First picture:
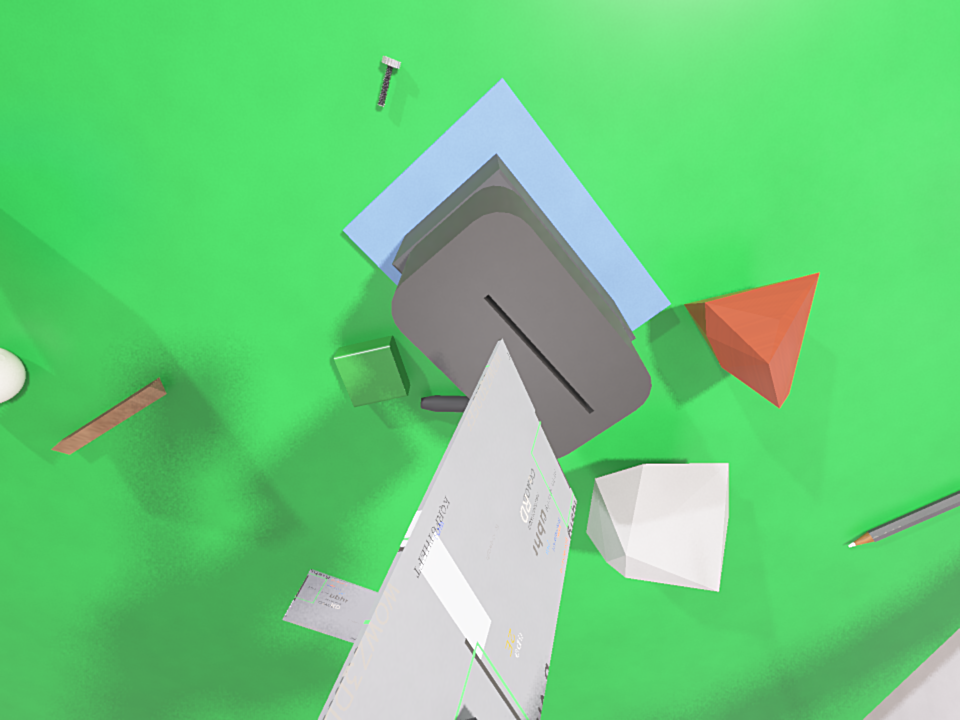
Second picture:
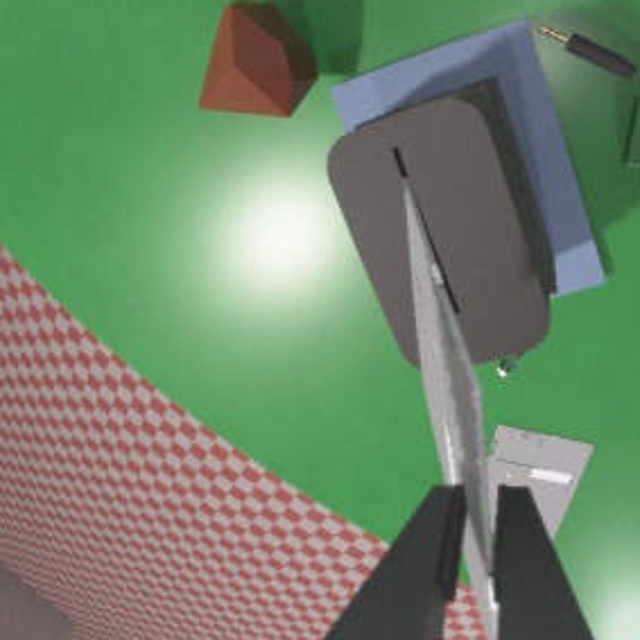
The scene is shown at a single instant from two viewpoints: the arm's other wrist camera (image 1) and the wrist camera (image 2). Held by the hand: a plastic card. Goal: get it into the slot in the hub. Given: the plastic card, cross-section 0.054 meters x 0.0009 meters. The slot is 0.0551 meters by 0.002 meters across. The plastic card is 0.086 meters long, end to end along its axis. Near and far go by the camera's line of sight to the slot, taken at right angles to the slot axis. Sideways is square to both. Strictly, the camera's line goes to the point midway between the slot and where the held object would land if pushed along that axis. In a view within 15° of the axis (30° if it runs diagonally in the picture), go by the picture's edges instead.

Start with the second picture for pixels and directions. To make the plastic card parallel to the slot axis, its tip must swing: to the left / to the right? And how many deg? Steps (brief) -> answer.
Tip at (414, 287)
50 mm back along its center line: (443, 407)
If it were straight, that would be at (357, 405)
The difference has a component of 76.9 px to the right
At about 6.07 px/mm, that's 76.9 / 6.07 = 12.7 mm
Its back end leans asin(12.7 / 50) = 15° that way, so its tip points to the left
So: 15 degrees right

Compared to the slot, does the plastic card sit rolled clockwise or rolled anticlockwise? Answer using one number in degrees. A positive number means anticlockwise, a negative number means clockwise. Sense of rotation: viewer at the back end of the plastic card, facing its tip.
-17
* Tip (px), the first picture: (540, 426)
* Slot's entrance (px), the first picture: (542, 357)
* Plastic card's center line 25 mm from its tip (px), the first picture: (521, 497)
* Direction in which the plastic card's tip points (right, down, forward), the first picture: [0.27, -0.53, 0.80]
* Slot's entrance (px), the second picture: (426, 233)
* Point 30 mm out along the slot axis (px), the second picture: (405, 270)
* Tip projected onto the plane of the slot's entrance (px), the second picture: (439, 238)
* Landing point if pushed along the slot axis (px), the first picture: (529, 358)
